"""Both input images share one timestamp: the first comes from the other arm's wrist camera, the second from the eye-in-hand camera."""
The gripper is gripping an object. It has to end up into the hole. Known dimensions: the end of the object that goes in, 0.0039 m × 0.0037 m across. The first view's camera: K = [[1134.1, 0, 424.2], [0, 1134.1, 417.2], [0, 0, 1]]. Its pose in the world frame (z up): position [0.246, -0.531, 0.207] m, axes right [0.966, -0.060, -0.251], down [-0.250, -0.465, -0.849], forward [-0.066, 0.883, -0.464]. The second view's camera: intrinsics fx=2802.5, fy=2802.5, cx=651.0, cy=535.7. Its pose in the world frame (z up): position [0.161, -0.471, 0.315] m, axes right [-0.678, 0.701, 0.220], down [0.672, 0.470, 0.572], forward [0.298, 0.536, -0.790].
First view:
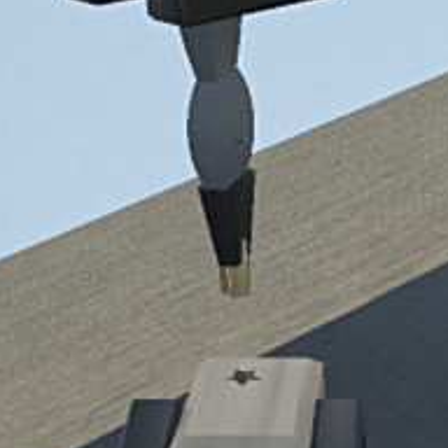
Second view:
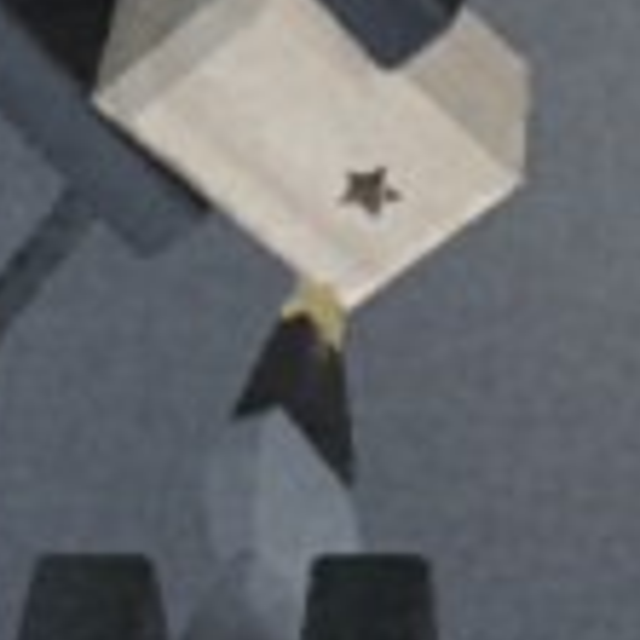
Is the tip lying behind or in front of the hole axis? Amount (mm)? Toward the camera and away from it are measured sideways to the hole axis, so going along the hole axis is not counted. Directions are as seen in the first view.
in front, 2.7 mm

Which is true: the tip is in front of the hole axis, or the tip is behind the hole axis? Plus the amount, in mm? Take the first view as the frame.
in front, 2.7 mm

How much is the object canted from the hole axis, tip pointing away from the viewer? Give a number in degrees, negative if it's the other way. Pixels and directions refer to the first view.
0

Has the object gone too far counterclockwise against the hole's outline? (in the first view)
No

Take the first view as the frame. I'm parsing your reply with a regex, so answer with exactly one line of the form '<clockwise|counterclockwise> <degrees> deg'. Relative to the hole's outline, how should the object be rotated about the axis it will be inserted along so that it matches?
counterclockwise 14 deg
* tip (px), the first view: (237, 293)
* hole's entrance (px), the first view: (243, 376)
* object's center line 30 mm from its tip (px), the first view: (214, 45)
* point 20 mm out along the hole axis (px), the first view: (230, 235)
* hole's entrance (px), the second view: (368, 191)
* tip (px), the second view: (315, 298)
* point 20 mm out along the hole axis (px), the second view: (344, 382)
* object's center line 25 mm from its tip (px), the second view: (276, 570)
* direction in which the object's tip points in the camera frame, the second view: [0.00, -0.69, 0.73]
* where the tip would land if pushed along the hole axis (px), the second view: (333, 173)
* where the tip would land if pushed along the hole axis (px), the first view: (246, 386)

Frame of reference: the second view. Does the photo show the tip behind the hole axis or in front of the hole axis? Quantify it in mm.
in front, 1.0 mm

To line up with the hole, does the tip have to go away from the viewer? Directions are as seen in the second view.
yes
